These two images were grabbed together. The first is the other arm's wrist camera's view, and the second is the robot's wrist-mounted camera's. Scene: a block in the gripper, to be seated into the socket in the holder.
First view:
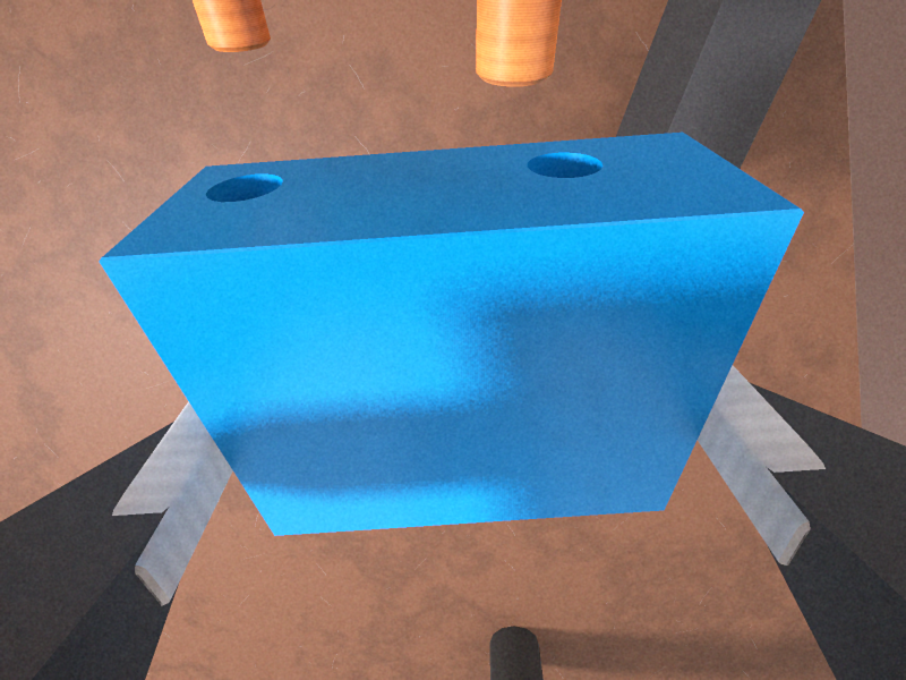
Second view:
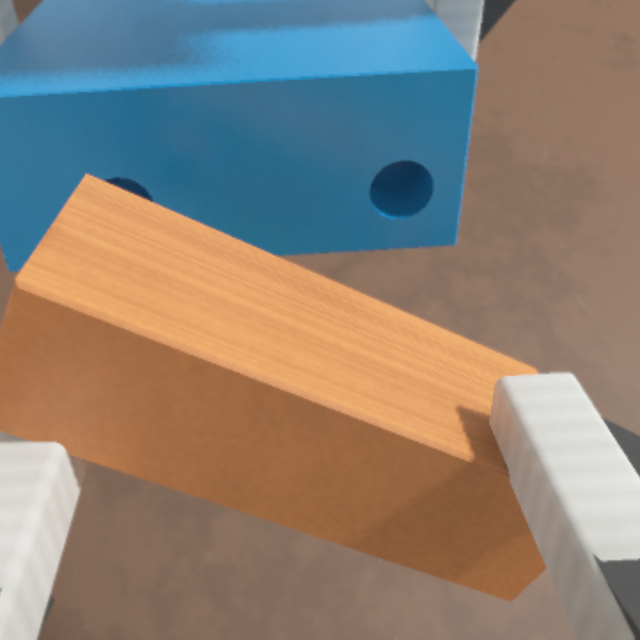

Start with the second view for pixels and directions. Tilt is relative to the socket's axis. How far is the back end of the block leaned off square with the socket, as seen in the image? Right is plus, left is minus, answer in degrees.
-2°

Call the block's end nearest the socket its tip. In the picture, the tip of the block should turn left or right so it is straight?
left

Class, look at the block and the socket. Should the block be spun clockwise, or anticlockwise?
anticlockwise

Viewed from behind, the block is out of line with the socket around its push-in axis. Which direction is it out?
Clockwise

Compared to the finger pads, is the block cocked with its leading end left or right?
right

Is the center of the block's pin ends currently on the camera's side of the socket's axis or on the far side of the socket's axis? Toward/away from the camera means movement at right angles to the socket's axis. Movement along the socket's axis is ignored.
far side

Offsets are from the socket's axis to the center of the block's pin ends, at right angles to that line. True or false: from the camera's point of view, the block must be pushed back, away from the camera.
False

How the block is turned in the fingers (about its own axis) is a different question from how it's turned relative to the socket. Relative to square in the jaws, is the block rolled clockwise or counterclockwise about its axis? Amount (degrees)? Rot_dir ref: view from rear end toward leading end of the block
29° clockwise

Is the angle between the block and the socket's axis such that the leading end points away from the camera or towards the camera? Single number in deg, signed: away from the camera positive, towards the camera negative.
5

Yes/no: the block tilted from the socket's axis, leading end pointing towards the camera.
no

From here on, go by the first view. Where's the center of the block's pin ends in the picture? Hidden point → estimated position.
(361, 59)

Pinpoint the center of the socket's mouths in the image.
(404, 175)

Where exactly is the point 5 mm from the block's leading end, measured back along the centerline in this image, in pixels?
(353, 7)

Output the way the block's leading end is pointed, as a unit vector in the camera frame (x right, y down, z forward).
[0.02, 0.71, 0.71]

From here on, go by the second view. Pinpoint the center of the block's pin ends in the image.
(298, 293)

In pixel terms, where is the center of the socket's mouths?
(261, 199)

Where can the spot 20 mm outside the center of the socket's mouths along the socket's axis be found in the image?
(264, 279)

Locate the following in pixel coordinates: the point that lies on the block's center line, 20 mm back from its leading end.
(301, 385)

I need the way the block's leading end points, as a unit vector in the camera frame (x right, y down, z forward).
[0.00, -0.55, 0.84]

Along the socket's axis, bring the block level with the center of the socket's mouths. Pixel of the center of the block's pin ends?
(293, 250)

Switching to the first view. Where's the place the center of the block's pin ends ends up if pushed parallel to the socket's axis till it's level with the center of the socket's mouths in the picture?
(376, 155)

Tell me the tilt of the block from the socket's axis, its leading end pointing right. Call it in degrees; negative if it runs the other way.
-1
